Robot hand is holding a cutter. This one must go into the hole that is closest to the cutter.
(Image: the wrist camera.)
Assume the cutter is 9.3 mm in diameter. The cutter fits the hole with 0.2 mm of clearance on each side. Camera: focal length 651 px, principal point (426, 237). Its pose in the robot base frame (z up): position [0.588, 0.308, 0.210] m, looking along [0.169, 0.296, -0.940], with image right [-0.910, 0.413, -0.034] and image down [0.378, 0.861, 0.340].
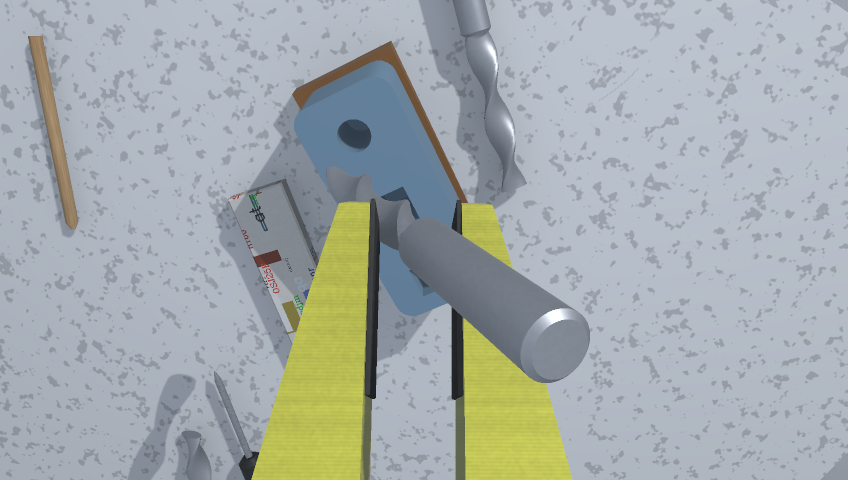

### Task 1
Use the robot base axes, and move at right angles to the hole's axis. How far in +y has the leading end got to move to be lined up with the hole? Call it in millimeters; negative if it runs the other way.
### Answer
-0.9

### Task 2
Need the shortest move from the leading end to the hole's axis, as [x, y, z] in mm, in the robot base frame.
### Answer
[-0.3, -0.9, 0.1]

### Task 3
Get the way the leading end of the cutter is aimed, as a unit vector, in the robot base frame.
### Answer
[0.39, -0.15, -0.91]

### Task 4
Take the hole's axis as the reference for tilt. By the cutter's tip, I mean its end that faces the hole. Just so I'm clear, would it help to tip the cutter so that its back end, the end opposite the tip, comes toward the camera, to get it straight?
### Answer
No

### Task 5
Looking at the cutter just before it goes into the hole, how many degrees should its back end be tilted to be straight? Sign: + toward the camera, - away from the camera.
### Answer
-14.0°

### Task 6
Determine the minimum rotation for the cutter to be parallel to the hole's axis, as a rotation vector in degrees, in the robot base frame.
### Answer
[3, 23, -2]

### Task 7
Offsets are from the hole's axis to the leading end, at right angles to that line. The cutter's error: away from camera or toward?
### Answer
Away from the camera.

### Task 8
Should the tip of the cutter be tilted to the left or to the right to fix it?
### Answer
The tip should be tilted to the right.

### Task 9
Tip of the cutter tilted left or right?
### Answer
Left
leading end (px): (341, 180)
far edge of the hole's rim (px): (349, 151)
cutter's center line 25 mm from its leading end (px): (376, 206)
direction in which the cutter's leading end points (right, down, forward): [-0.39, -0.29, 0.88]
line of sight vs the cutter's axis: 19.9 deg
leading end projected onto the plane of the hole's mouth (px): (354, 139)
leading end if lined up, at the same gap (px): (341, 176)
